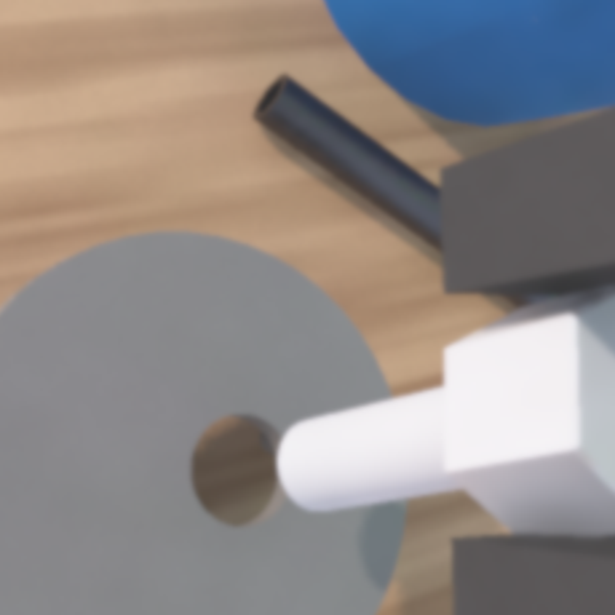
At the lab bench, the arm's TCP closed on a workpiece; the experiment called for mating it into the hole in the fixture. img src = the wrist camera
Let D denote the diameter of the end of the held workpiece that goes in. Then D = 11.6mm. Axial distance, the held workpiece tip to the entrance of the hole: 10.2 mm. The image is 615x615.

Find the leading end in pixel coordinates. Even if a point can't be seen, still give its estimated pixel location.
[316, 465]

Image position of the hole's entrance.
[242, 470]

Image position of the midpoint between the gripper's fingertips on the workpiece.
[520, 413]

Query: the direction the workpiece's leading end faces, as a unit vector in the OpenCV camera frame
[-0.64, 0.19, 0.74]

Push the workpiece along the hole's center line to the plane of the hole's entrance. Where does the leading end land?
[277, 468]

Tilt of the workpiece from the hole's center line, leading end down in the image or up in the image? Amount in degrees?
down, 4 degrees

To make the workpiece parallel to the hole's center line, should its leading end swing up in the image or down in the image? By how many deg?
up, 4 degrees

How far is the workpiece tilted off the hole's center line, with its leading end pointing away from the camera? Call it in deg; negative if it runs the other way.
-7

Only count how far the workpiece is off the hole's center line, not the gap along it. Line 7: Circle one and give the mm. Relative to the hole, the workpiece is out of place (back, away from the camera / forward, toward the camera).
Back, away from the camera, 5.2 mm
